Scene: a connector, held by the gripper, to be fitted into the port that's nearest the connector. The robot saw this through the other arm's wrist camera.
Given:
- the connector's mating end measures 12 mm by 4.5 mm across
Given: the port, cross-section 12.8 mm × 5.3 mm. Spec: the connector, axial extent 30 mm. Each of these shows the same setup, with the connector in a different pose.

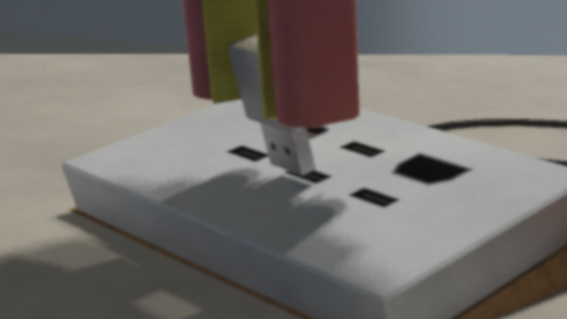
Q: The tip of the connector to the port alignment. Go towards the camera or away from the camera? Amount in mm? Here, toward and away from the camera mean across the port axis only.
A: Away, 1.9 mm

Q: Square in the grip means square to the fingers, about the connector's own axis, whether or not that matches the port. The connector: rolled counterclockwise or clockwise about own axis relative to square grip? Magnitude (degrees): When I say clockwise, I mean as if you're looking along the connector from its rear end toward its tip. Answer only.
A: 0 degrees

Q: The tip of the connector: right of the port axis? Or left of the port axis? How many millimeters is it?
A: Left, 3.0 mm

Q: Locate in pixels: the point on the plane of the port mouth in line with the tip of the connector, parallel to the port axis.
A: (296, 179)

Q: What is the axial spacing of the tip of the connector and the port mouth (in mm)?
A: 3.3 mm

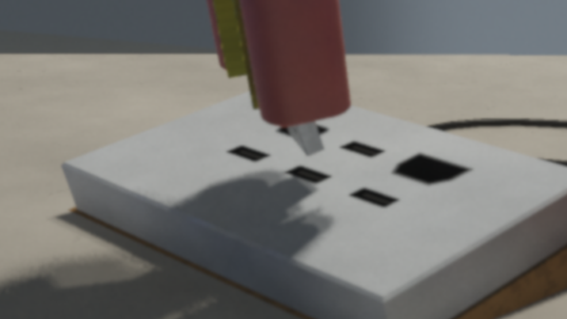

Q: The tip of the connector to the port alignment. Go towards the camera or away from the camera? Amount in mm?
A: Away, 1.3 mm

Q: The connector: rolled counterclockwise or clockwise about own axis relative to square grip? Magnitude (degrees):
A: 0 degrees

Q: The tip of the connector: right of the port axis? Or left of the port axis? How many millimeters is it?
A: Right, 1.5 mm

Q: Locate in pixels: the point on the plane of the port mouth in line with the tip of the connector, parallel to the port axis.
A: (314, 175)

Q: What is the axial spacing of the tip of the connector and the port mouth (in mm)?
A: 8.3 mm

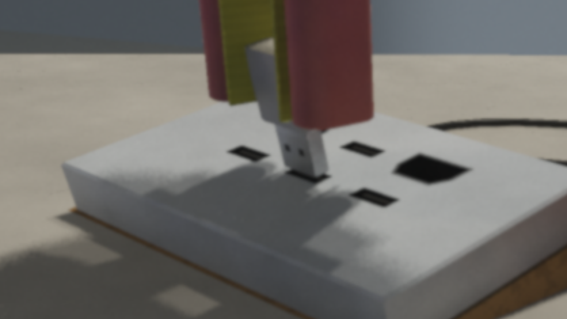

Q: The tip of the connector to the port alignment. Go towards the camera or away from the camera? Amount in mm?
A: 0.0 mm

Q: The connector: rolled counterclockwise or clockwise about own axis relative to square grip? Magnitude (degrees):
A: 0 degrees

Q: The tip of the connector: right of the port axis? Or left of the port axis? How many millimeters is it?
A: 0.0 mm

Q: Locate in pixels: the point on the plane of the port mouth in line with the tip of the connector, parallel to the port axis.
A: (308, 174)

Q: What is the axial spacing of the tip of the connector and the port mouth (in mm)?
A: 1.5 mm

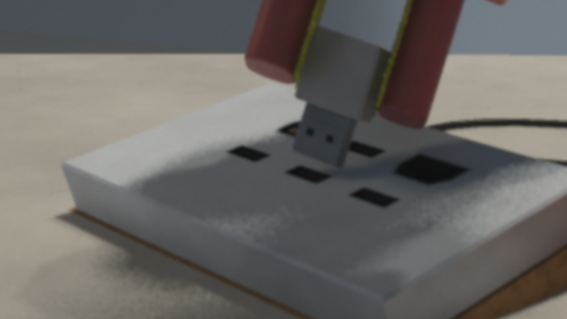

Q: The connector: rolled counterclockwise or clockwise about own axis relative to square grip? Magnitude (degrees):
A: Clockwise, 24 degrees

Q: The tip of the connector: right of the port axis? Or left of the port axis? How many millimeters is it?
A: Right, 2.8 mm

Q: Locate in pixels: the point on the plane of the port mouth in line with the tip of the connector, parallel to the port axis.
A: (320, 173)

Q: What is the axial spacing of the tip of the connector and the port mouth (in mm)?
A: 3.8 mm

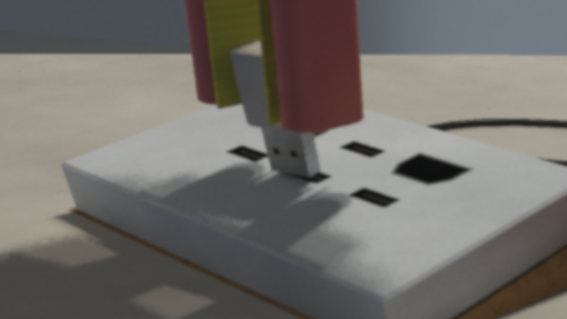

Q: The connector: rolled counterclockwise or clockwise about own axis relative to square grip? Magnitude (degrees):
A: Counterclockwise, 13 degrees

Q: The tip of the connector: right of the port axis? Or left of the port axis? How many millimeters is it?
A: Left, 2.5 mm

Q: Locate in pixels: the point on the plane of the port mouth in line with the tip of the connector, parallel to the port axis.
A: (297, 175)

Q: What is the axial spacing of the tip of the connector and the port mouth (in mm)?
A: 1.3 mm
